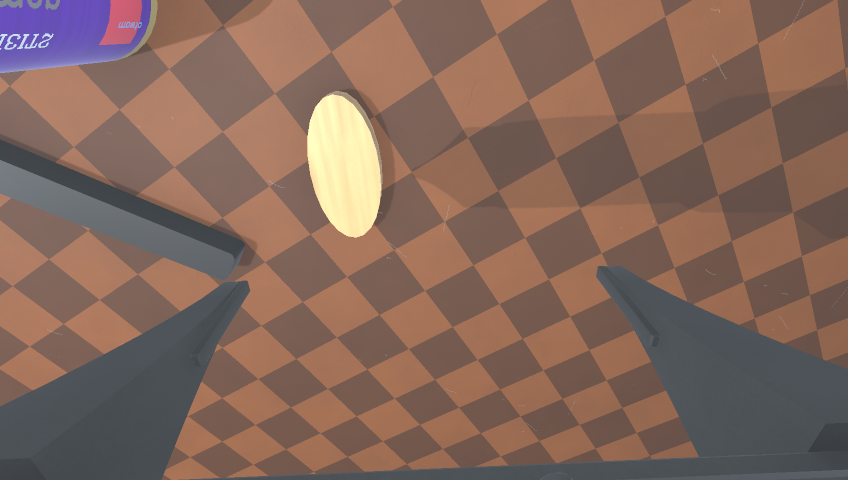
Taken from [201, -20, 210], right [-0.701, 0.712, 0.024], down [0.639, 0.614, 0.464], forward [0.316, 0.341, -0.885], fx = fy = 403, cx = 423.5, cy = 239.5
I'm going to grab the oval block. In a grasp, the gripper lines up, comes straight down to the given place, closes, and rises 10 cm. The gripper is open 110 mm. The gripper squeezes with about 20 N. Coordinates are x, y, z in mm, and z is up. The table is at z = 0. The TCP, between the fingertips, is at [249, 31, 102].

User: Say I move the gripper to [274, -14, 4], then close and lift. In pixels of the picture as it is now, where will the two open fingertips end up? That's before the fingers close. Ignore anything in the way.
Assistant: [215, 156] and [429, 148]

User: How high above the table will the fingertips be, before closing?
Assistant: 4 mm

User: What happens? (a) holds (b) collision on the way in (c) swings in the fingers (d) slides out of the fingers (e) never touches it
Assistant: a
